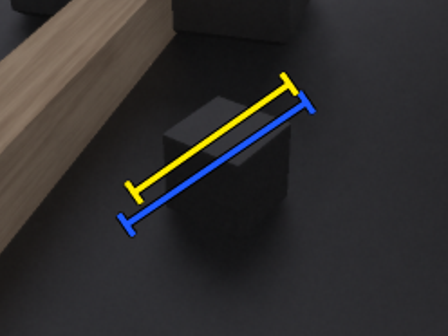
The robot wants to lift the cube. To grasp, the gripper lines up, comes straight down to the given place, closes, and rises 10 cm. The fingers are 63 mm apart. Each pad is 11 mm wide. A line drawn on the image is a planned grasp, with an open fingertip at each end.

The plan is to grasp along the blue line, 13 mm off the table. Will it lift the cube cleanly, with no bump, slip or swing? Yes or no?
Yes
